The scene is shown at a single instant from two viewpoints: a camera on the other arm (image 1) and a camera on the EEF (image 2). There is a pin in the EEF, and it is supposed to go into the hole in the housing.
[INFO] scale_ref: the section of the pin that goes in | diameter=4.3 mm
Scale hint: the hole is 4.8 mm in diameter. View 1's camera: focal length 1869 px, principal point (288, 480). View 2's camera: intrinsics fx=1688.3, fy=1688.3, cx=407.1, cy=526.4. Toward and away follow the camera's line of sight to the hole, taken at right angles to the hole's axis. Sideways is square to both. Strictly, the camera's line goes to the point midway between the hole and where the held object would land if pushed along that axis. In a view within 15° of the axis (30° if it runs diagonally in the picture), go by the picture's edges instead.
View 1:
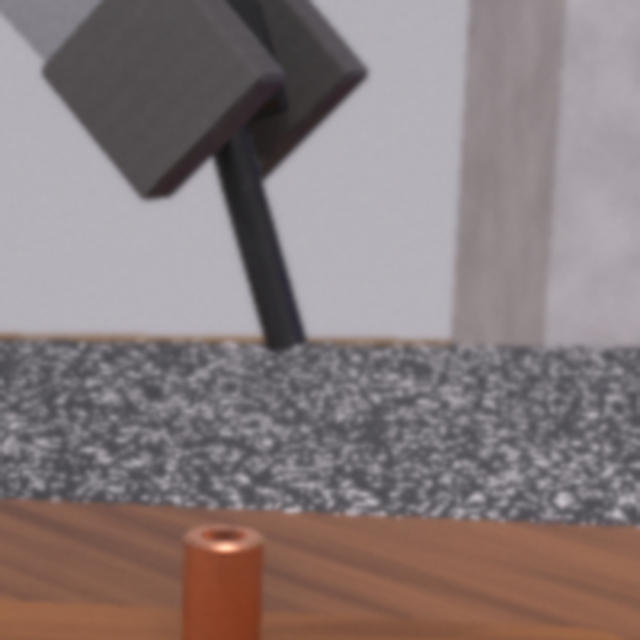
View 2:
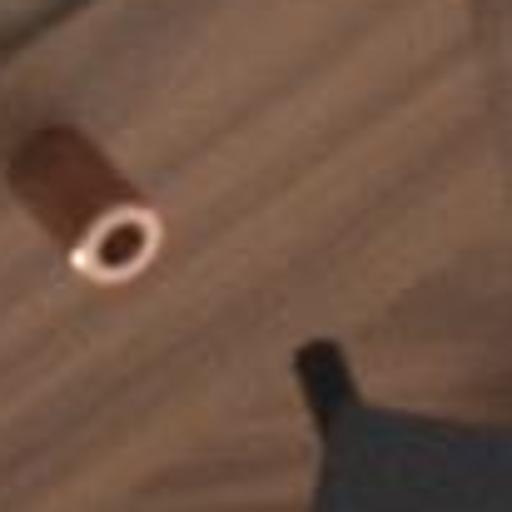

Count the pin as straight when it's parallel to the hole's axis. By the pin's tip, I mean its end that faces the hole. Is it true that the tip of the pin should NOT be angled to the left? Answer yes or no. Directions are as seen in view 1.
no

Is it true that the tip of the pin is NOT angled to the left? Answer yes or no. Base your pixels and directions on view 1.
yes

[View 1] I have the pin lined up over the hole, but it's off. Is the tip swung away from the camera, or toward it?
Toward the camera.

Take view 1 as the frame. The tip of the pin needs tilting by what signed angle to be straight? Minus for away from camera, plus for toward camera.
-8°

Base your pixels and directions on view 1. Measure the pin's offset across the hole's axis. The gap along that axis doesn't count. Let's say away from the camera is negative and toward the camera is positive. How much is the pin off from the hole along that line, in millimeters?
+2 mm

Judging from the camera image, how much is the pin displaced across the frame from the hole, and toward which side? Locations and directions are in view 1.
6 mm toward the right
